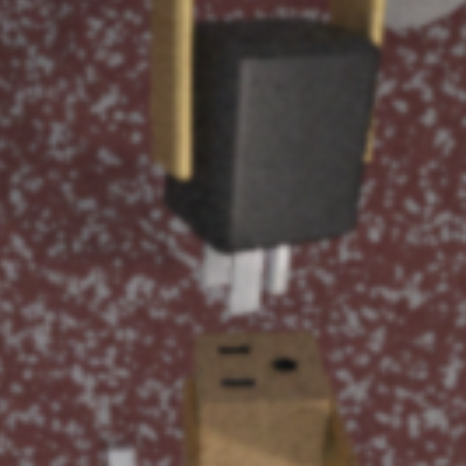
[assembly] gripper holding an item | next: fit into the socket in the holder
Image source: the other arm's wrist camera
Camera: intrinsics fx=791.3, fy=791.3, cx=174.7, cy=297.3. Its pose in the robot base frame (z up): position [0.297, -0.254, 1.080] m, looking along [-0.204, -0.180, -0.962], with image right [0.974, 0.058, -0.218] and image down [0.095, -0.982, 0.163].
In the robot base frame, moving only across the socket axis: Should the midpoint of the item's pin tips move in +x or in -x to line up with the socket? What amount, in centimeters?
+x, 0.18 cm

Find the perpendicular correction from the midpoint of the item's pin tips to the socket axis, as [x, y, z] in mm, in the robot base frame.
[1.8, 1.2, -3.1]

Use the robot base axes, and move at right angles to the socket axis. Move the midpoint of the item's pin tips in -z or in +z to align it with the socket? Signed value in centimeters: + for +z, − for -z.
-0.31

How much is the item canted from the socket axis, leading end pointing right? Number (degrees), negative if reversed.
-3

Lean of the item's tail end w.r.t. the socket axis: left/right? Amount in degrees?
right, 3°

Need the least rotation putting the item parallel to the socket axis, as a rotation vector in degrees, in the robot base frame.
[4, -1, 2]

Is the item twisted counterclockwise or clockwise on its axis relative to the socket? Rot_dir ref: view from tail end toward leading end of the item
counterclockwise

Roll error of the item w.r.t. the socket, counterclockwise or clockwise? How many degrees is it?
counterclockwise, 22°

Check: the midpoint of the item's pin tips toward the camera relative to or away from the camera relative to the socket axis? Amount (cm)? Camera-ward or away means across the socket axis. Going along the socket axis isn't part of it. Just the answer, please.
toward, 0.31 cm

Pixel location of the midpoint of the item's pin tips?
(250, 294)

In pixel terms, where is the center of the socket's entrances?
(258, 365)

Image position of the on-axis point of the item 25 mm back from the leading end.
(260, 182)

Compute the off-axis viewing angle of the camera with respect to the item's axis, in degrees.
63°

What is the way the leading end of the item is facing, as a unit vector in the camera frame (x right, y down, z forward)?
[-0.03, 0.88, 0.47]

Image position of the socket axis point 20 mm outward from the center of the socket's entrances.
(261, 289)

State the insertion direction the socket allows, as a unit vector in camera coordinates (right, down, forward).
[0.03, 0.85, 0.52]

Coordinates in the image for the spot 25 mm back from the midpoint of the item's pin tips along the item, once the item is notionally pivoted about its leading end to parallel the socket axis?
(253, 184)

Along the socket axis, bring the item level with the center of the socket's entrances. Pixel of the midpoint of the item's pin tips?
(248, 372)
